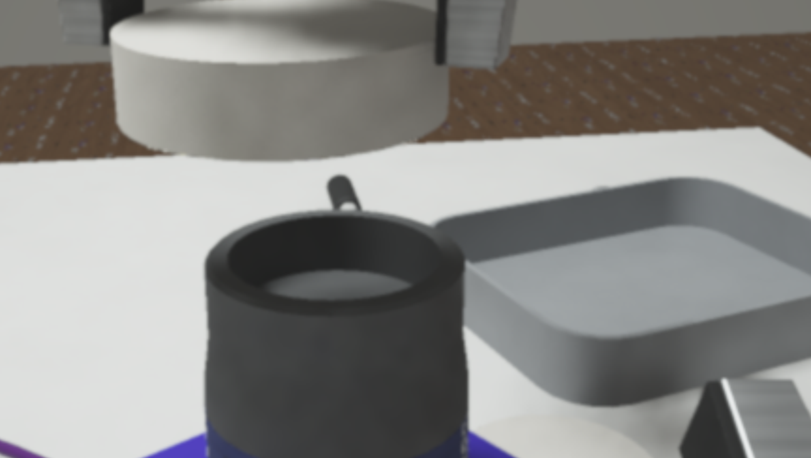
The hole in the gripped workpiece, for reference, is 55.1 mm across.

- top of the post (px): x=333, y=253
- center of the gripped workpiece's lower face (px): x=283, y=111
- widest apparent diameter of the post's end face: 250 px
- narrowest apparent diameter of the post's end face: 99 px
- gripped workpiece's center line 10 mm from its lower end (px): x=281, y=57
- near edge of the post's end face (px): x=337, y=308
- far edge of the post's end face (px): x=330, y=209
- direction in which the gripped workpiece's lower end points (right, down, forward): [0.02, 0.94, 0.33]
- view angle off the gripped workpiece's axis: 74°
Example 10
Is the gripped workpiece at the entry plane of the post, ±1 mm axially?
no
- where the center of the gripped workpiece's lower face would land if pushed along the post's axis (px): x=288, y=292
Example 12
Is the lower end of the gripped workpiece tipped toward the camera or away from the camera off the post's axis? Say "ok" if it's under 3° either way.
ok
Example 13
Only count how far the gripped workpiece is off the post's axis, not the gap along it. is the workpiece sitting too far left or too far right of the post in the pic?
too far left
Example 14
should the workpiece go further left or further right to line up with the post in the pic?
further right
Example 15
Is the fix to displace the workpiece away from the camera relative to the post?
Yes
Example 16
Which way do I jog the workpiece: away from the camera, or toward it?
away
